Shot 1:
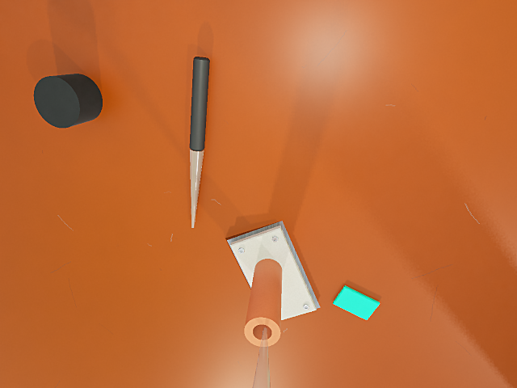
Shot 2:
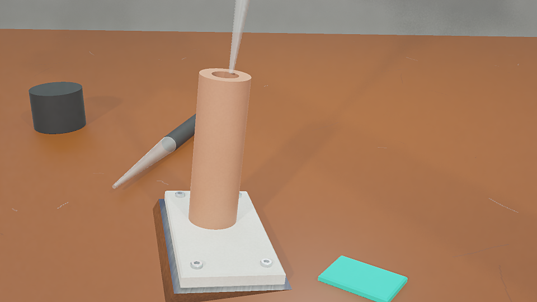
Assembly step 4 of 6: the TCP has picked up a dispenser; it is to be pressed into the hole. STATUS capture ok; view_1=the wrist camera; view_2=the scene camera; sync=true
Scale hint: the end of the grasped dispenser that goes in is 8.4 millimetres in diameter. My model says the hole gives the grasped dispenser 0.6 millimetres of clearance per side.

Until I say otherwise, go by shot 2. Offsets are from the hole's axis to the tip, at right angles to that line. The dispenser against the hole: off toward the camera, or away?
away
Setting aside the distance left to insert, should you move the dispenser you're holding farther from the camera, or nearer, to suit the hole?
Nearer
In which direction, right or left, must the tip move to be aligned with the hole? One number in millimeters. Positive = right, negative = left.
-1.9
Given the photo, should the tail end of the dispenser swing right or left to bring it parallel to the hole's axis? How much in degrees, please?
left, 3.9°
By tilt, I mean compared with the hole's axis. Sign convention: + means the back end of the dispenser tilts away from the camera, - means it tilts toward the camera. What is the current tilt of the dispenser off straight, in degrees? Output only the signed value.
+10.3
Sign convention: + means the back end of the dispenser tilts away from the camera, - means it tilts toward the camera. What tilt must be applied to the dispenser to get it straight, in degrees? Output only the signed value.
-10.3
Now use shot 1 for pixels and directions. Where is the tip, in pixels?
(265, 329)
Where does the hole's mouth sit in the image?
(262, 332)
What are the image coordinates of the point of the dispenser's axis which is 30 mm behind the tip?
(262, 368)
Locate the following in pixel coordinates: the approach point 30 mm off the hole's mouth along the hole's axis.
(257, 383)
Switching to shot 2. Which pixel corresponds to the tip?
(230, 73)
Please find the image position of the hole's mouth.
(225, 74)
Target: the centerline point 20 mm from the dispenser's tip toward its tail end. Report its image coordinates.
(240, 15)
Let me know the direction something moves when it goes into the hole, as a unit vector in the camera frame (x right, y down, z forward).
[-0.11, 0.93, 0.34]
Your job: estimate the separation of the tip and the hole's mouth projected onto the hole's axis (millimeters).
0.3 mm
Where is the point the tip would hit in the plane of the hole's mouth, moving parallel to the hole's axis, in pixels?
(230, 73)
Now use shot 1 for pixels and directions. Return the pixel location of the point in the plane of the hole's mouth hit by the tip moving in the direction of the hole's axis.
(265, 328)
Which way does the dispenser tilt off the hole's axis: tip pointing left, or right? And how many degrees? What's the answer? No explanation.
left, 0.8°
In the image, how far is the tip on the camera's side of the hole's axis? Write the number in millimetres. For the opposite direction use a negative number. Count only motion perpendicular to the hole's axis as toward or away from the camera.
2.5
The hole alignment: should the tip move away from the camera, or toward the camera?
away
